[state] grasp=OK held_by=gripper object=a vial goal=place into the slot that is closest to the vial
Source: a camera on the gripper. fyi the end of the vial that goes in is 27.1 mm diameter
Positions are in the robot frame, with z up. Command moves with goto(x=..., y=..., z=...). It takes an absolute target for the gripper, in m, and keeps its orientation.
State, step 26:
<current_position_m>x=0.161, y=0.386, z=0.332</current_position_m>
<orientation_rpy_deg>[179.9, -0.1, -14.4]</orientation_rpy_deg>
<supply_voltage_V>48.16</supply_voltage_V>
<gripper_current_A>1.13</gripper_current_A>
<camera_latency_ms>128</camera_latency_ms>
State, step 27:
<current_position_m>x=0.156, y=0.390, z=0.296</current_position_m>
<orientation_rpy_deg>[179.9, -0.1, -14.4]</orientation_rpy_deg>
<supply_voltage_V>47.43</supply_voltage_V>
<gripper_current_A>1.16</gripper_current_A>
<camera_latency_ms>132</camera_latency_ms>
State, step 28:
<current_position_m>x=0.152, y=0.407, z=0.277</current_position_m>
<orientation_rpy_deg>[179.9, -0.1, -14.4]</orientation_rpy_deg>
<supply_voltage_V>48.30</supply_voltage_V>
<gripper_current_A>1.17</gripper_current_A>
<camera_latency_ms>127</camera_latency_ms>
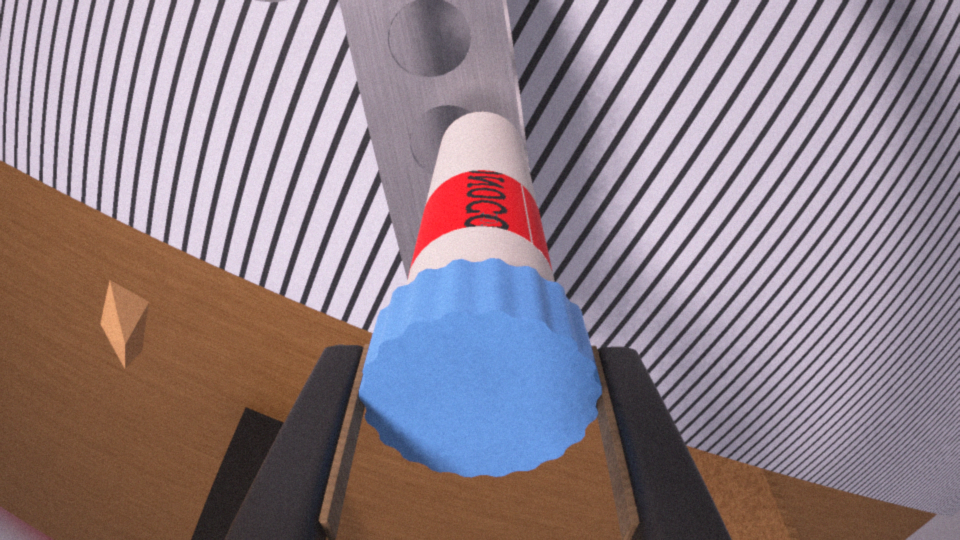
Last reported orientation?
[179.9, -0.1, -14.4]

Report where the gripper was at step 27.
x=0.156, y=0.390, z=0.296

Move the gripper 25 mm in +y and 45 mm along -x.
goto(x=0.107, y=0.432, z=0.277)
